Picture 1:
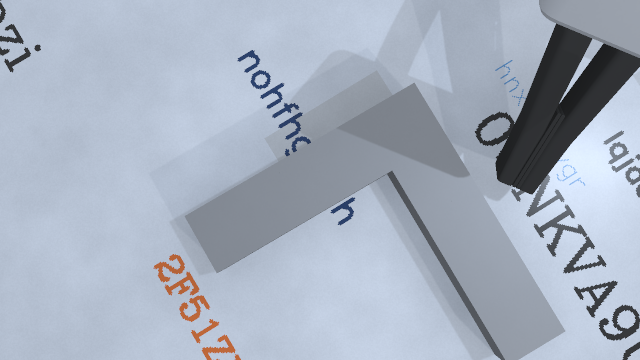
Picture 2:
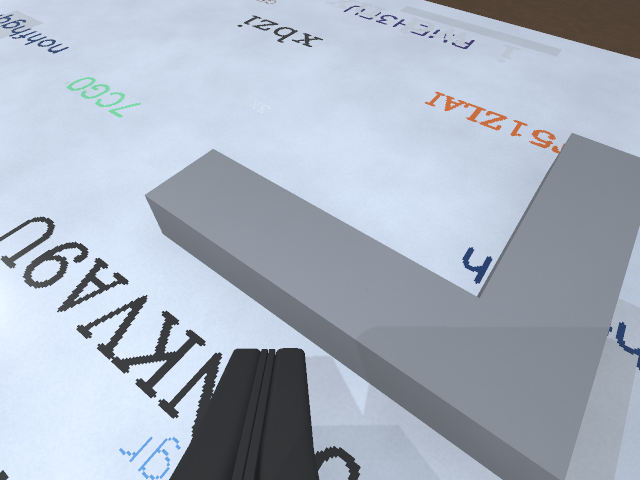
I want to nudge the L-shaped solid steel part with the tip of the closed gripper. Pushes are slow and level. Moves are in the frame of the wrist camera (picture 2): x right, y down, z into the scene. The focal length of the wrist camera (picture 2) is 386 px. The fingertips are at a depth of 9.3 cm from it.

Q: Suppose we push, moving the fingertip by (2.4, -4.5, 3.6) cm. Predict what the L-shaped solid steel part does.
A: It slides, and turns clockwise by about 25° (seen from above).
